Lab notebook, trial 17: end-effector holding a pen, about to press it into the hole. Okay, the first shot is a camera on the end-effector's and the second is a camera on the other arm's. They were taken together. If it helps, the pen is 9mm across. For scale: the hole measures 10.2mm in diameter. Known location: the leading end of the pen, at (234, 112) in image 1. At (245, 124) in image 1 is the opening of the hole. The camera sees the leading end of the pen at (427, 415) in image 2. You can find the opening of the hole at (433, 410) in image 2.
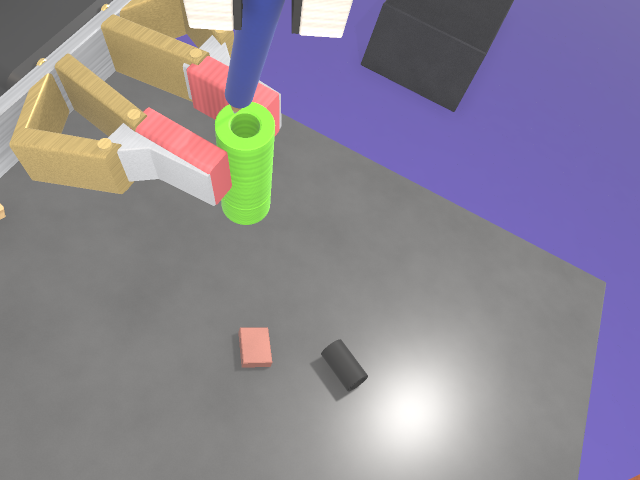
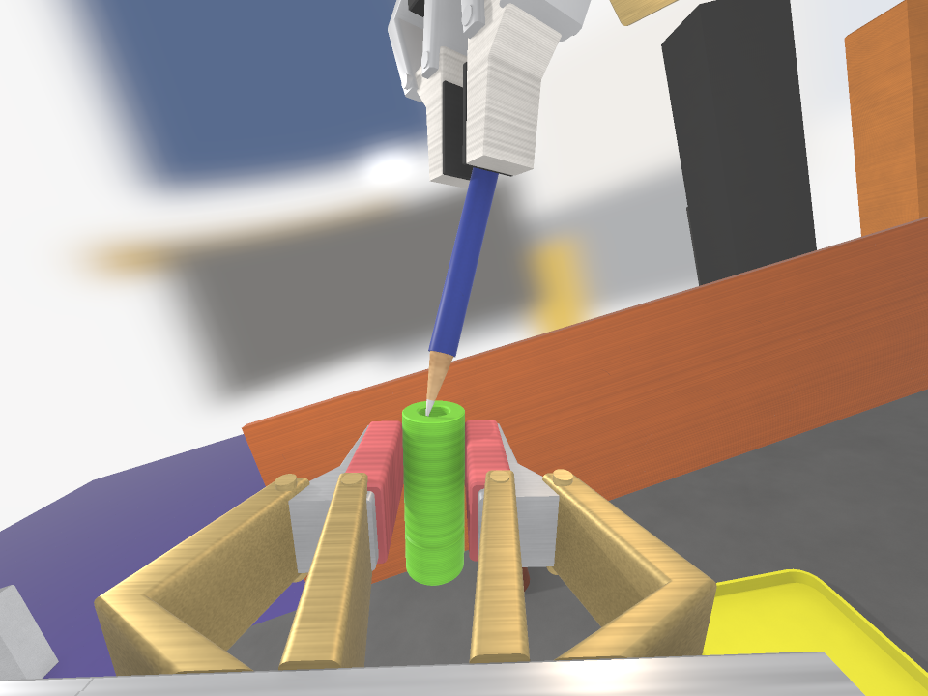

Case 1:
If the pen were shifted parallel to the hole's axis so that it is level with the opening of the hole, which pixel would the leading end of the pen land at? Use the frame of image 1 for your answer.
(234, 112)
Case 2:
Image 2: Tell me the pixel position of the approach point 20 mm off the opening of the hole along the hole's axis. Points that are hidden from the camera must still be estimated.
(433, 350)
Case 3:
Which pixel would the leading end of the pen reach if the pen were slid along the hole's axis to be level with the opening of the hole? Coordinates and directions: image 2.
(427, 416)
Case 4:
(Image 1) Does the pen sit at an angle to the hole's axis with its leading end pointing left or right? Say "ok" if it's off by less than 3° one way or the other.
left
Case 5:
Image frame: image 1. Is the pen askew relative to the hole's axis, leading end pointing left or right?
left
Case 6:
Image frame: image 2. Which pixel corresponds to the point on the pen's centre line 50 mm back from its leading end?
(463, 264)
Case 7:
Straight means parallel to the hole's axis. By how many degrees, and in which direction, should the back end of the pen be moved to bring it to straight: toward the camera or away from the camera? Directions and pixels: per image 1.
21°, away from the camera
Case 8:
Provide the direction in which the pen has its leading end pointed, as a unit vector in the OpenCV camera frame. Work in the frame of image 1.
[-0.20, 0.08, 0.98]
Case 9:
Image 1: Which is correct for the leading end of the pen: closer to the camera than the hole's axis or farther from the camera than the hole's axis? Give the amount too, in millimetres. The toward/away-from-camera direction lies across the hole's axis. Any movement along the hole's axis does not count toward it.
farther, 4.8 mm
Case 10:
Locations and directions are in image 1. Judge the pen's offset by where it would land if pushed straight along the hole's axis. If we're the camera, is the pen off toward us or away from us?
away from us
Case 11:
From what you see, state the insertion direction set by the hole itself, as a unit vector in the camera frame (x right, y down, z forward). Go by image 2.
[-0.01, 0.98, 0.17]
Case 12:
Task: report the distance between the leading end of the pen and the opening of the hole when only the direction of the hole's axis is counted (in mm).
0.3 mm
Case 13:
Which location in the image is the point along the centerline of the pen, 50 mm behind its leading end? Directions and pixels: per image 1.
(248, 58)
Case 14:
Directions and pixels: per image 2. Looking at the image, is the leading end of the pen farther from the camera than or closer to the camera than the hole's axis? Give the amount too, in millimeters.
closer, 5.5 mm
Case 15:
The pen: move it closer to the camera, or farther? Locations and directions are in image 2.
Farther
